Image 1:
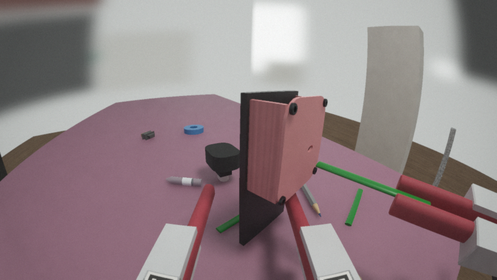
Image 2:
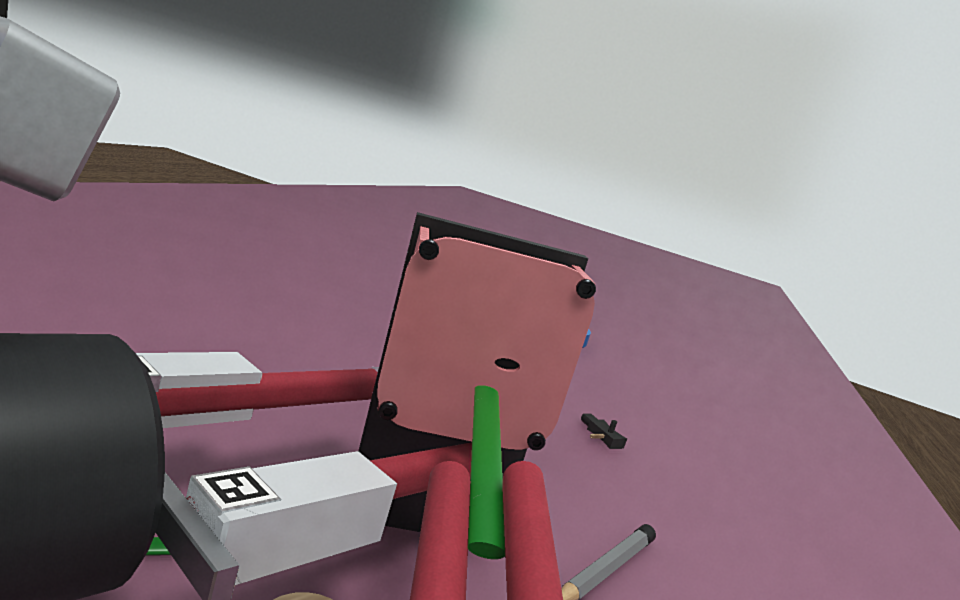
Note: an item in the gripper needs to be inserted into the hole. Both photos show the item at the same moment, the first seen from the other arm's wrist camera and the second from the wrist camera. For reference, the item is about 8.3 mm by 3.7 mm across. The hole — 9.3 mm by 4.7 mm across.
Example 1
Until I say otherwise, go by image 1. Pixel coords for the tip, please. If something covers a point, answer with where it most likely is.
(318, 164)

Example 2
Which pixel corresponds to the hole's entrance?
(310, 148)

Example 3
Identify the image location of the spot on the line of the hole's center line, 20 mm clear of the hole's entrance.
(335, 156)

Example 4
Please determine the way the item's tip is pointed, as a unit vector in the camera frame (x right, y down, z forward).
[-0.69, -0.26, 0.68]

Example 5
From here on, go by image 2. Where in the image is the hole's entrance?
(507, 364)

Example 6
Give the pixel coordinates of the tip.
(486, 391)

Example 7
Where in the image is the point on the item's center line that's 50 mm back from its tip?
(486, 468)

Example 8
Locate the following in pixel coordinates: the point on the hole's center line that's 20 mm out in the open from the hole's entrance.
(514, 388)

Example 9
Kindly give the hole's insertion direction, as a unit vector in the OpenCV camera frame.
[-0.09, -0.29, 0.95]

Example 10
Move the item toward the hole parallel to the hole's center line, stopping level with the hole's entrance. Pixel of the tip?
(484, 378)

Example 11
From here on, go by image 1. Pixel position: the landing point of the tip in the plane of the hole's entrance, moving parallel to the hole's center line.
(305, 159)

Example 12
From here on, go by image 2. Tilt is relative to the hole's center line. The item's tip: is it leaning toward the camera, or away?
away

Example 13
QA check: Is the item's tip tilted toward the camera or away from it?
The tip is tilted 2° away from the camera.

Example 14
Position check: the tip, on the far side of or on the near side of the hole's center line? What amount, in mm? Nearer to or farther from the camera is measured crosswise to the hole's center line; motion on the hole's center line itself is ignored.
Far side, 2.9 mm

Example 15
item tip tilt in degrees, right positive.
5

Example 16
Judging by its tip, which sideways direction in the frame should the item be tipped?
Left

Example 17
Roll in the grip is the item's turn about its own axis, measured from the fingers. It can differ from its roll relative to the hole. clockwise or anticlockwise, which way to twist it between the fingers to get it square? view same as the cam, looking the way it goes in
anticlockwise

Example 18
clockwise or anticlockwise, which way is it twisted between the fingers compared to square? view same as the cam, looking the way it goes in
clockwise

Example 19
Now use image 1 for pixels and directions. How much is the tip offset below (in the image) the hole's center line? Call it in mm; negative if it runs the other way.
+8.9

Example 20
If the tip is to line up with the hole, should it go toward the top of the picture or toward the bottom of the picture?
Up
